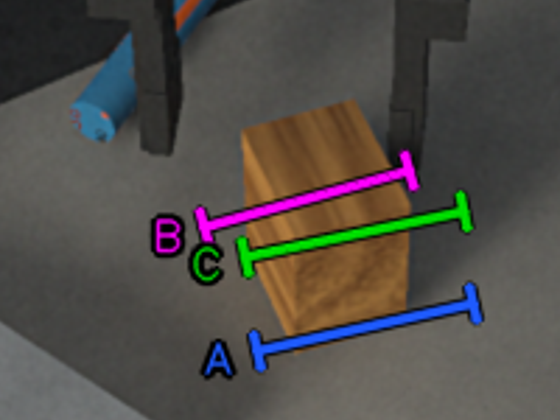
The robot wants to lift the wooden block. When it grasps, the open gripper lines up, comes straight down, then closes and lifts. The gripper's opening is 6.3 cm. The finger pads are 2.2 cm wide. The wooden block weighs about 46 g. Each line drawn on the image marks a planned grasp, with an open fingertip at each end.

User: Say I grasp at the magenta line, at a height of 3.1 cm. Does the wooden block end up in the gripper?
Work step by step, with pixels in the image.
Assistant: Open fingertips: (204, 227) and (409, 170)
Way in: clear.
The fingers overlap it by 2.0 cm from their tips.
Width at the pads: 3.3 cm
Once gripped, the pads press on it head-on.
Weight: about 46 g
Center of mass: (325, 227), 0.7 cm horizontally from the middle of where it's gripped
The pads can hold that.
Answer: Yes
